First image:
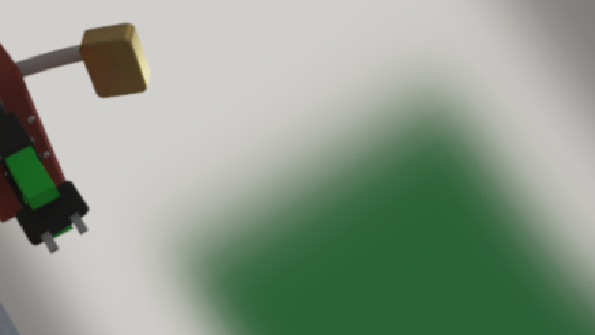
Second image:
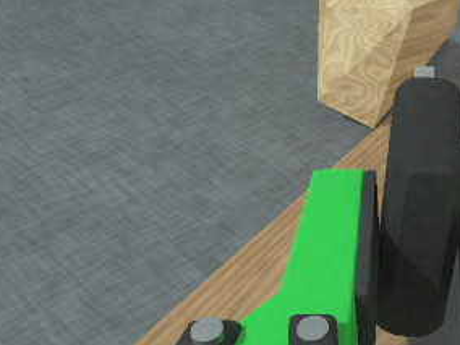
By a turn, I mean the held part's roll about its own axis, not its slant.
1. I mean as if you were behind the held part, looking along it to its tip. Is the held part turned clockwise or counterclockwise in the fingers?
Clockwise
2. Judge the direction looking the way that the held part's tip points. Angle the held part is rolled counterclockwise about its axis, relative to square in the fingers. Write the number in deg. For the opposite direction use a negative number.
-7
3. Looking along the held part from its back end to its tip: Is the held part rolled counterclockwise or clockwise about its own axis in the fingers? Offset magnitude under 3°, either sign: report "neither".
Clockwise
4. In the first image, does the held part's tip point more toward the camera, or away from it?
Toward
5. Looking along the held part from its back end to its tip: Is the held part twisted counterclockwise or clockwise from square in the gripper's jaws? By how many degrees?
7° clockwise
